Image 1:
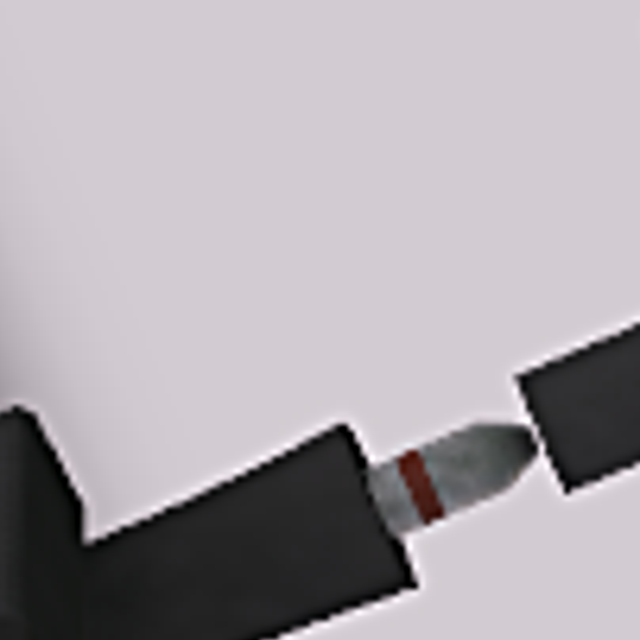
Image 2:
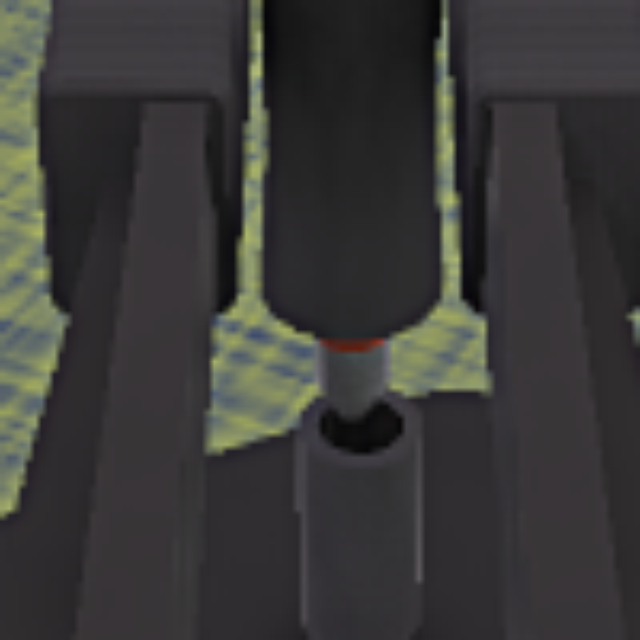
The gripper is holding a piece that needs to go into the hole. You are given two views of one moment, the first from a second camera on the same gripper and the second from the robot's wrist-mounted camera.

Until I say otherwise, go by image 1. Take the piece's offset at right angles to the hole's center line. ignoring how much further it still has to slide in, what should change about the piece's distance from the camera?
make it closer
